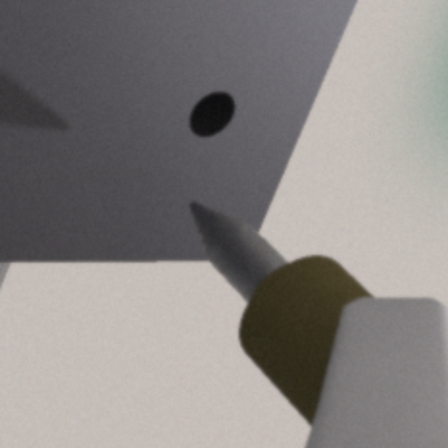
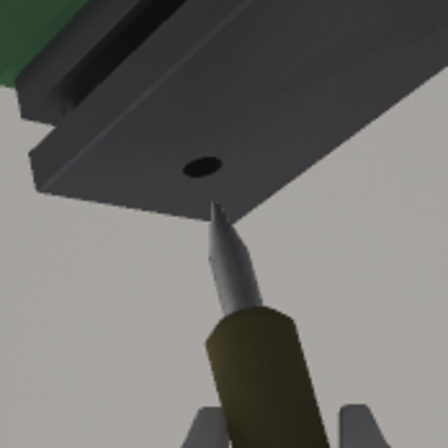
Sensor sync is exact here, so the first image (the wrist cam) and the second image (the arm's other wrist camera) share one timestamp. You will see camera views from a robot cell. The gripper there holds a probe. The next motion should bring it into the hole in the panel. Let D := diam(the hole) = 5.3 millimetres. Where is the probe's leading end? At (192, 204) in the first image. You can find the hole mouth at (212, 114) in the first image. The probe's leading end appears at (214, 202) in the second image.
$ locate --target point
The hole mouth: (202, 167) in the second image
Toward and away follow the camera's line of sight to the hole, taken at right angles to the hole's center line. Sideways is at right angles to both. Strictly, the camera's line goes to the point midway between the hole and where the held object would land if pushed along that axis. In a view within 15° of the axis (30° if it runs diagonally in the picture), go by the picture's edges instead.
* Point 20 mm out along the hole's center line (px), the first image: (322, 218)
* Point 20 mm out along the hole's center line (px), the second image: (236, 305)
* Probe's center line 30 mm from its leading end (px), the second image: (275, 427)
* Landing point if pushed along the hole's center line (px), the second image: (198, 138)
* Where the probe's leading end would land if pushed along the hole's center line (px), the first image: (146, 156)

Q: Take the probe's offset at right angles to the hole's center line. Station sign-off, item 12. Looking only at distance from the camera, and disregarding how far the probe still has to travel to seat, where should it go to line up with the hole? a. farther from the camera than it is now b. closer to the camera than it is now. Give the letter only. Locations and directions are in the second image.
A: a

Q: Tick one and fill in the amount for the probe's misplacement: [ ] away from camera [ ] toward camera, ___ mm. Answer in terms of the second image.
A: Toward camera, 8 mm
